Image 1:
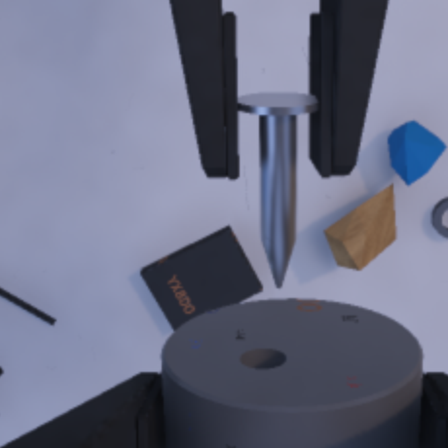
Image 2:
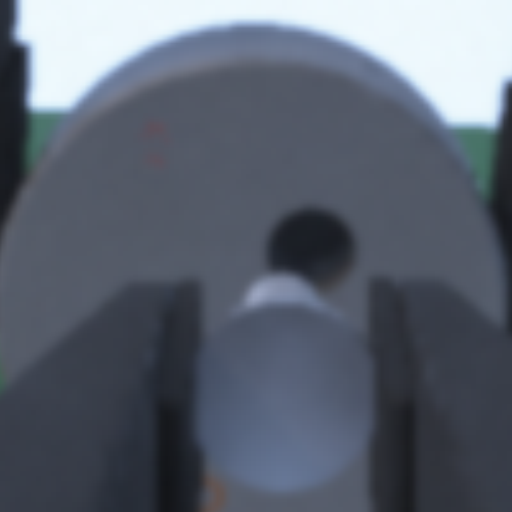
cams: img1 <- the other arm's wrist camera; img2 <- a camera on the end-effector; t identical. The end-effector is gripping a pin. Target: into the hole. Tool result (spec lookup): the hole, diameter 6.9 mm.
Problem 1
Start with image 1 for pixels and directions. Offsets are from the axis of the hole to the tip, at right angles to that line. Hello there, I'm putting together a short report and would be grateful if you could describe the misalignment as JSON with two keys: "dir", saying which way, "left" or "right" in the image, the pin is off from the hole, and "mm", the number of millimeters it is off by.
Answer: {"dir": "right", "mm": 2.3}
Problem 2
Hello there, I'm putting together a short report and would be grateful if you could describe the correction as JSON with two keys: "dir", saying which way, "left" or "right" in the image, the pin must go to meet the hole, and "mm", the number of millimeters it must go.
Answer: {"dir": "left", "mm": 2.3}
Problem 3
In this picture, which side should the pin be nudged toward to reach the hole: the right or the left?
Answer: It should be nudged toward the left.
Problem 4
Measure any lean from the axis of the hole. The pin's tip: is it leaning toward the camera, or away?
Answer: away
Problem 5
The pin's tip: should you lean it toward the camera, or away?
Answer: toward
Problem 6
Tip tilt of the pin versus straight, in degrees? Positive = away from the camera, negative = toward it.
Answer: +4°
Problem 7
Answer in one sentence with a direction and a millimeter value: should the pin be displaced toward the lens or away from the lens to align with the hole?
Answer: It should be displaced 1.0 mm away from the lens.
